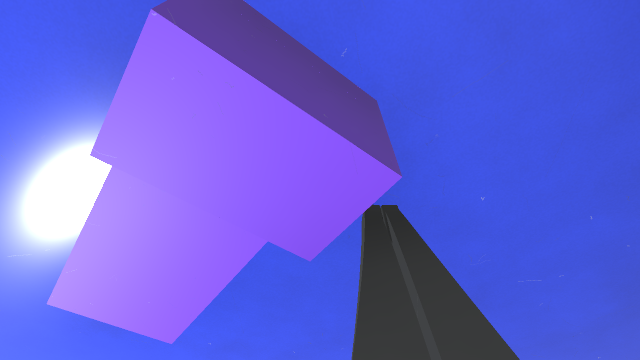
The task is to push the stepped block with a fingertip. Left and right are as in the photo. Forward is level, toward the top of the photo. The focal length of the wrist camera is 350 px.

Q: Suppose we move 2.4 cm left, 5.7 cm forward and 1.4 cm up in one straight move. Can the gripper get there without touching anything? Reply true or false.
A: false
